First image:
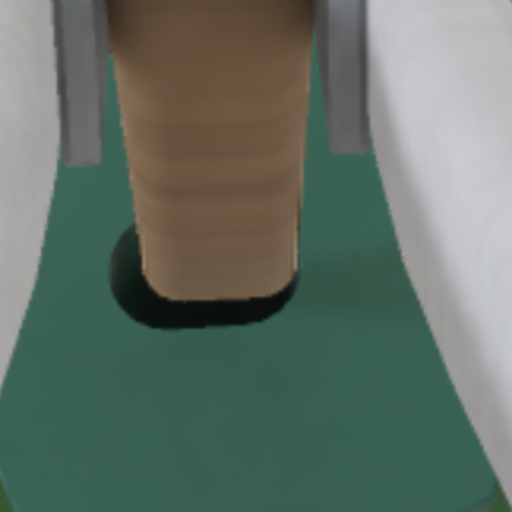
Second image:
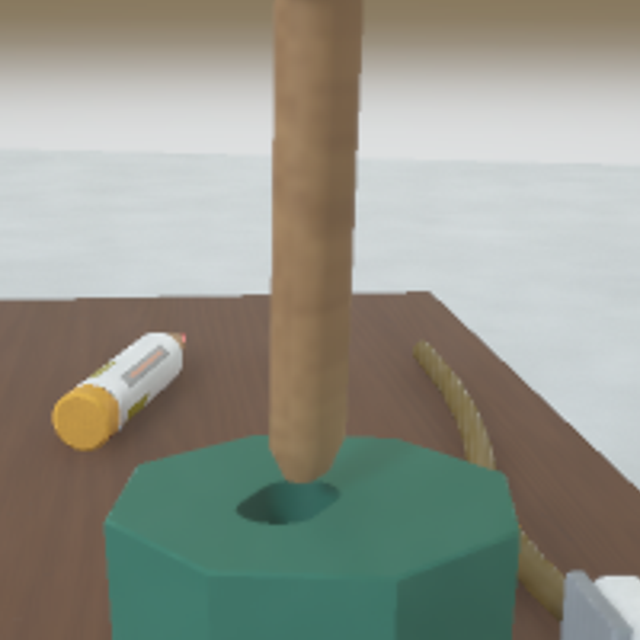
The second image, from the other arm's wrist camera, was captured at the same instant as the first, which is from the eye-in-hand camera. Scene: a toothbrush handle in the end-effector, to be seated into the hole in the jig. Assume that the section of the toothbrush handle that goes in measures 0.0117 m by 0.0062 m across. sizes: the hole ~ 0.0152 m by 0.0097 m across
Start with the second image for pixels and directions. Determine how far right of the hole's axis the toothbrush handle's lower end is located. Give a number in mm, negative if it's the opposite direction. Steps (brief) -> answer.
Lower end at x=307, y=473, hole at x=289, y=501
Gap along the axis ≈ 3.3 mm
Pushed straight in, it lands at x=307, y=500
Its miss has a component of 17.8 px right
Scale that way ≈ 8.6 px/mm
Offset = 17.8 / 8.6 = 2.1 mm
=> 2.1
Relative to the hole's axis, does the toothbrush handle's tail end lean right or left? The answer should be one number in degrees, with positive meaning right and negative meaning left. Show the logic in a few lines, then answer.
Lower end at x=307, y=473
30 mm back along its center line: x=314, y=199
If it were straight, that would be at x=308, y=199
The difference has a component of 6.0 px right
At about 9.61 px/mm, that's 6.0 / 9.61 = 0.6 mm
Its tail end leans asin(0.6 / 30) = 1° that way, so its lower end points left
=> 1
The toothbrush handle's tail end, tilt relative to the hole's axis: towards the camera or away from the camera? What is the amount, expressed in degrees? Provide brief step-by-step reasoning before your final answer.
If it were straight, the toothbrush handle would be seen about 71° from end-on
It's seen about 70° from end-on
Its tail end leans 71 - 70 = 1° towards the camera, so its lower end points away from the camera
=> towards, 1°
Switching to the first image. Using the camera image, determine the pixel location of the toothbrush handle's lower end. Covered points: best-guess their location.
x=220, y=274
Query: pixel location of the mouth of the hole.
x=205, y=267
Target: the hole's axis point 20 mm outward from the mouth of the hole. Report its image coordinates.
x=200, y=178
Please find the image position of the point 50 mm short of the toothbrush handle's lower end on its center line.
x=211, y=17
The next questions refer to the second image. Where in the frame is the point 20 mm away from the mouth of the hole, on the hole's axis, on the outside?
x=288, y=328
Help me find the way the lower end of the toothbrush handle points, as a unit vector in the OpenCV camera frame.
[-0.02, 0.89, 0.45]
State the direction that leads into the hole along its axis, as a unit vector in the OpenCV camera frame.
[0.00, 0.90, 0.44]
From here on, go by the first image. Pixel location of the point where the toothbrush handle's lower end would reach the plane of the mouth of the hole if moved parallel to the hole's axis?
x=221, y=288
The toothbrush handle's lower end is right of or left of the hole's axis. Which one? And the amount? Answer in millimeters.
right, 1.2 mm
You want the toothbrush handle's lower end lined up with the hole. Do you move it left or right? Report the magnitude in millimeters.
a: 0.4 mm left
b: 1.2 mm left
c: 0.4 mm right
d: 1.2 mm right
b
